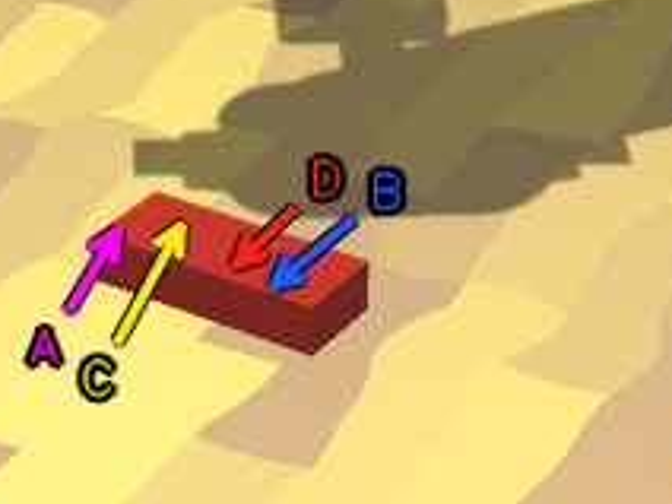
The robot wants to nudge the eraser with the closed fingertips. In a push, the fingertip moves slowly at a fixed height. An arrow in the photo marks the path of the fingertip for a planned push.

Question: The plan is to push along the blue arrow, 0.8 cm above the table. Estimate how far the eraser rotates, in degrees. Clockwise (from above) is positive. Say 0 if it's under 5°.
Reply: 45
